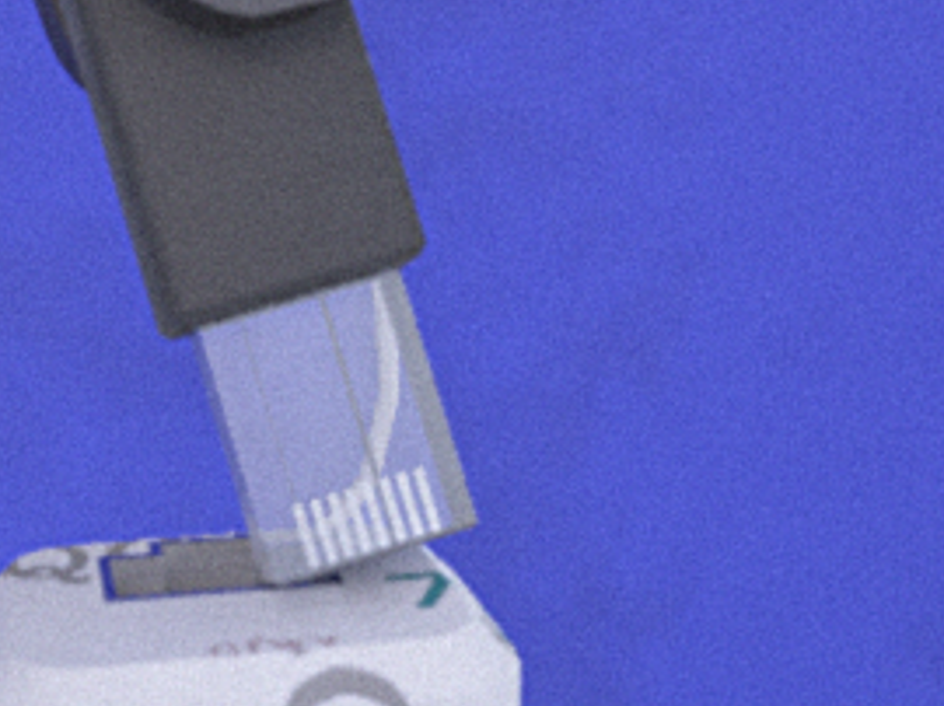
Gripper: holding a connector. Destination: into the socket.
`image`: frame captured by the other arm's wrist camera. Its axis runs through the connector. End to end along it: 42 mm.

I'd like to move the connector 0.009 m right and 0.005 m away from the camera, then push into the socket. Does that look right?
No. That move goes the wrong way. Tilt the connector's tail end 15° right and 13° toward the camera, pivoting on its tip. Shift the connector 0.009 m left and 0.005 m away from the camera. Then guide it straight in.
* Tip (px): (368, 555)
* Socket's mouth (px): (216, 570)
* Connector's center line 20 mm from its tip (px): (265, 216)
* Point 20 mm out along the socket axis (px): (200, 235)
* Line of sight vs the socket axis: 72°
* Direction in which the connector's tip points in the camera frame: [0.29, 0.95, -0.08]
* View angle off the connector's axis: 85°
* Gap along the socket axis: 0.002 m
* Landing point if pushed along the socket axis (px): (370, 591)
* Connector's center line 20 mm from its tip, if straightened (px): (356, 201)
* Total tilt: 20°
